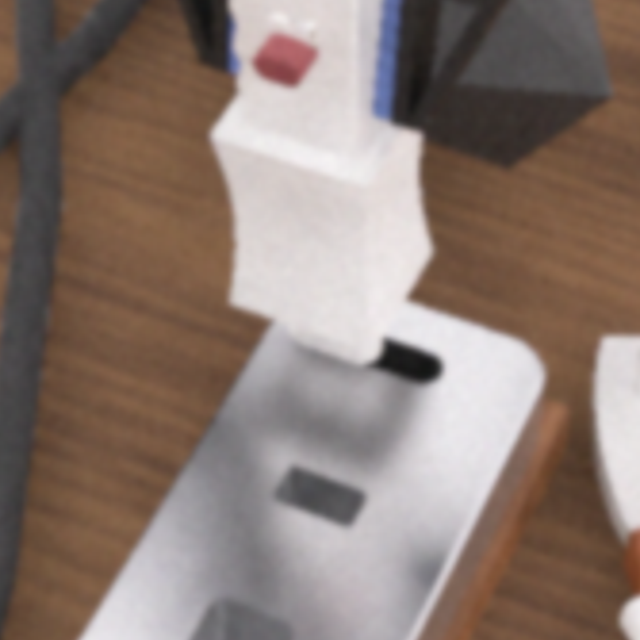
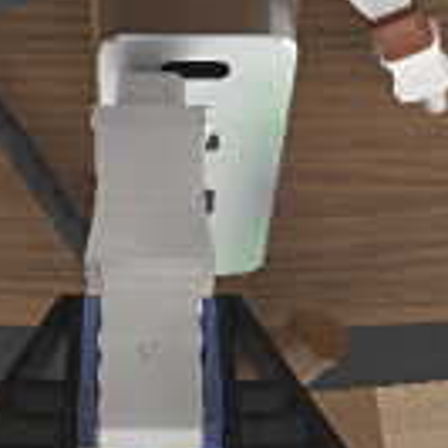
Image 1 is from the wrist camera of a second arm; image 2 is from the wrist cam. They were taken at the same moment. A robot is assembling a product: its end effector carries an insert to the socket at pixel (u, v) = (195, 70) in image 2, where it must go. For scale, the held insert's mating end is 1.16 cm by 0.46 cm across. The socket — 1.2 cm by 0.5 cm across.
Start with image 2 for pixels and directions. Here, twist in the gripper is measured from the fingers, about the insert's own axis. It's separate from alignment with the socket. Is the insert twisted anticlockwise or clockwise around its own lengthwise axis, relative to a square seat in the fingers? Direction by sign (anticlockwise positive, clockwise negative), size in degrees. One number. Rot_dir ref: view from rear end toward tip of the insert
0
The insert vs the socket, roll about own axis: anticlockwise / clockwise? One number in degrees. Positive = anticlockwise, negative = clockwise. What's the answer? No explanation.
0
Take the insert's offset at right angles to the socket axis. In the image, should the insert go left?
No
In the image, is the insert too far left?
Yes
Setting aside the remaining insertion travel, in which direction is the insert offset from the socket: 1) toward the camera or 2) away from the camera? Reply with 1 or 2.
2
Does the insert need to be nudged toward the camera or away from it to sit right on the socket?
Toward it
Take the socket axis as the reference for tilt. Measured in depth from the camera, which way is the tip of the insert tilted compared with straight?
Away from the camera
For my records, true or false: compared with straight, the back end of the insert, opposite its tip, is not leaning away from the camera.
True
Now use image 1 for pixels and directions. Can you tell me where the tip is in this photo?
(335, 339)
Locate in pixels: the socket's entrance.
(396, 358)
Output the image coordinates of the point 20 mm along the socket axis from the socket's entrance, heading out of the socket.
(392, 252)
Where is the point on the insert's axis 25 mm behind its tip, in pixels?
(327, 199)
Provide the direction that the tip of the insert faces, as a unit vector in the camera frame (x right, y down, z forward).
[0.04, 0.63, 0.78]
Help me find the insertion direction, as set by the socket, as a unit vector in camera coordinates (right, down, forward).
[0.06, 0.60, 0.80]
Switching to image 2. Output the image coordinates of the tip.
(150, 80)
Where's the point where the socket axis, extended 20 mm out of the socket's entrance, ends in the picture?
(198, 170)
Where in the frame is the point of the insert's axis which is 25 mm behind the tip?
(150, 206)
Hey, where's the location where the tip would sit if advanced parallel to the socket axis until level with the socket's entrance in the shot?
(150, 75)
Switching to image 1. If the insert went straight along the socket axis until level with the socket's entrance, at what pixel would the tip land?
(336, 345)
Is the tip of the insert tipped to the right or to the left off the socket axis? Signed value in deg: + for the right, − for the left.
-1
